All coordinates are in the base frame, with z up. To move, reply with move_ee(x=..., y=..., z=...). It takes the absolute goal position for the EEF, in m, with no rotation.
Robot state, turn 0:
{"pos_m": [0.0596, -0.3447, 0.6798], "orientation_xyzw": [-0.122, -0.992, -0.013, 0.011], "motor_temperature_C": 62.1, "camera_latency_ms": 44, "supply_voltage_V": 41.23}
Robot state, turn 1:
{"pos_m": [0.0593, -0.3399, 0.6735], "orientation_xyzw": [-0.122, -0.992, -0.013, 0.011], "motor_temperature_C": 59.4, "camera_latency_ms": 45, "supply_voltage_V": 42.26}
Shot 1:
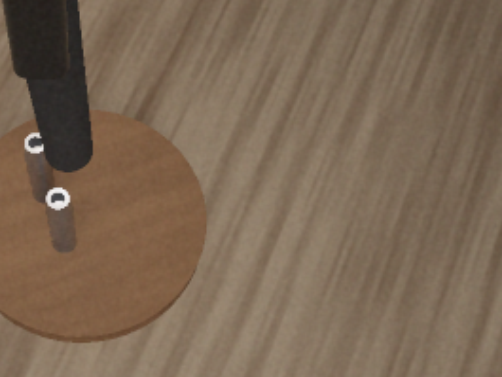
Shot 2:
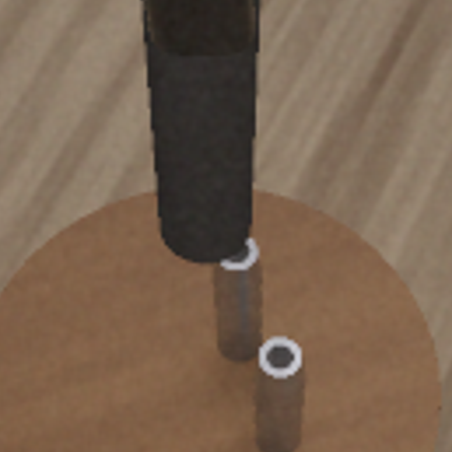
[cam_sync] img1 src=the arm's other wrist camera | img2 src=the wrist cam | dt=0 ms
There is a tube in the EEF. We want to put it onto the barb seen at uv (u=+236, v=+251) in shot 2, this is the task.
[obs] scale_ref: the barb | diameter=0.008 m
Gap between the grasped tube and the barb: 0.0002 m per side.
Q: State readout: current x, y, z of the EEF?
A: [0.0593, -0.3399, 0.6735]
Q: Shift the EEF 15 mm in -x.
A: move_ee(x=0.0443, y=-0.3399, z=0.6735)
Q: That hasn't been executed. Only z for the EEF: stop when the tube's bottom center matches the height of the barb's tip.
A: move_ee(x=0.0593, y=-0.3399, z=0.6589)
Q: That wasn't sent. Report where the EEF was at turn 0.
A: [0.0596, -0.3447, 0.6798]
